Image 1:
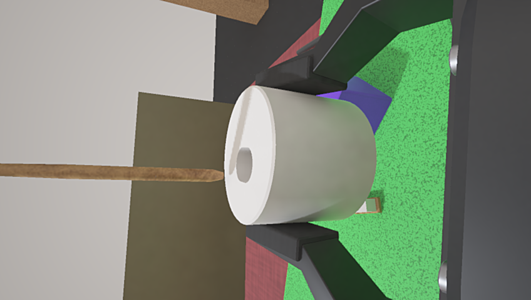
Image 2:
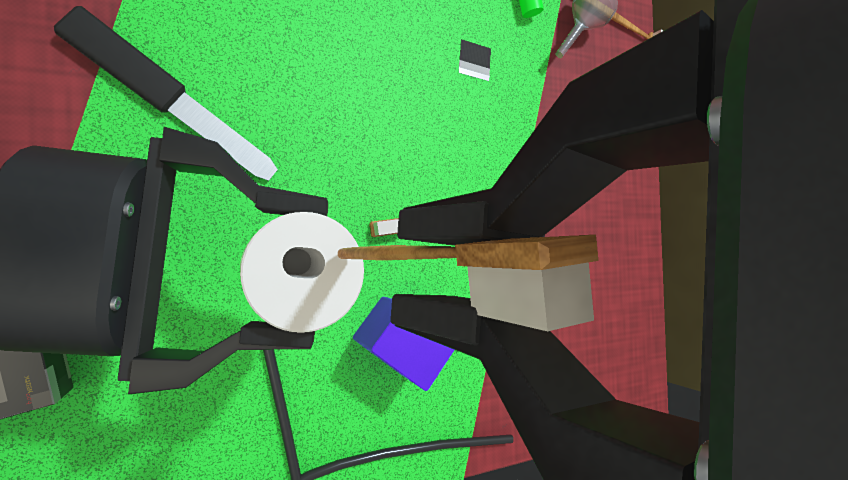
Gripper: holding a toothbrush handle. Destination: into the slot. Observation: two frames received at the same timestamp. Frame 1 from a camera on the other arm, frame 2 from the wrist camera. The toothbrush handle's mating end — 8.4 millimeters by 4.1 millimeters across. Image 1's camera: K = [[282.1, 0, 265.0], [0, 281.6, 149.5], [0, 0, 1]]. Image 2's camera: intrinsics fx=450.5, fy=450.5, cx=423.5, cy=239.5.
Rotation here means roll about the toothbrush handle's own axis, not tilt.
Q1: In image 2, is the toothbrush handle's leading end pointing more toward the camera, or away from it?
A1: Away
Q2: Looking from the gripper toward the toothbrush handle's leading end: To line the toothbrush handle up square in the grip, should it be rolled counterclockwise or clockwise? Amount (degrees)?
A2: Clockwise, 11°
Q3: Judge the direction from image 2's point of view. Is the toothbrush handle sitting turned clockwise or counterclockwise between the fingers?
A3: Counterclockwise
